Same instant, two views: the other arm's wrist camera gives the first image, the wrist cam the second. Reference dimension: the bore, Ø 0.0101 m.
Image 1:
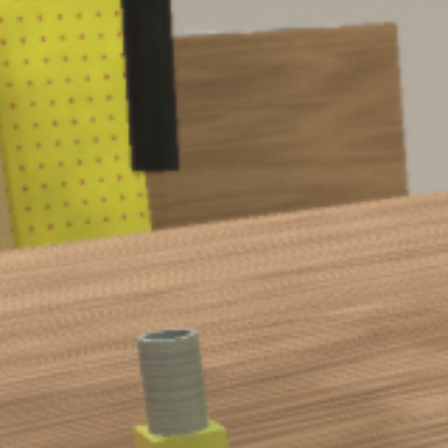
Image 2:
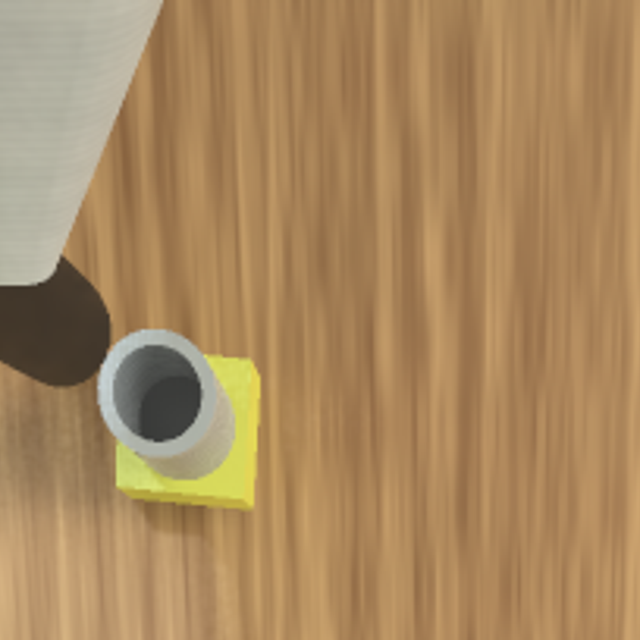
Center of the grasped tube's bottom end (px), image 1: (155, 171)
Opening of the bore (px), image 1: (167, 334)
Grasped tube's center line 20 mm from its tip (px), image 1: (149, 69)
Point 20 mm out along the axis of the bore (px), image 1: (155, 240)
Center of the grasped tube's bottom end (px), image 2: (57, 328)
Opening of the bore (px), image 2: (157, 393)
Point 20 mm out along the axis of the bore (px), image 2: (126, 356)
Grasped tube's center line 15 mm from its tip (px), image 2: (24, 304)
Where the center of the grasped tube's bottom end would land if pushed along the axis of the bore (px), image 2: (123, 396)
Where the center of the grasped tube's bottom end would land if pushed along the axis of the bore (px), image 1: (175, 336)
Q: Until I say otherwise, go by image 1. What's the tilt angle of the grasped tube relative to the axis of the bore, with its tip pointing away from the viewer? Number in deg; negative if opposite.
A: -3
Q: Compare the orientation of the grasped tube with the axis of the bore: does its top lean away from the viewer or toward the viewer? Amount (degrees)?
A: 3° away
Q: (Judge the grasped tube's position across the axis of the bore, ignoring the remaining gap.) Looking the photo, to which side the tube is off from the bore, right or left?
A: Right
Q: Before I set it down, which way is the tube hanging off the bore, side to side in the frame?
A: Right
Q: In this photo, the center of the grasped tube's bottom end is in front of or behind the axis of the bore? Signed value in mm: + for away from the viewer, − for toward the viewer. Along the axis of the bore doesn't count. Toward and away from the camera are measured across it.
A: -3
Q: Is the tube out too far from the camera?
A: No
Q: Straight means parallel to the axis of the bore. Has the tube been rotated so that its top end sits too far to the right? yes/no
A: yes
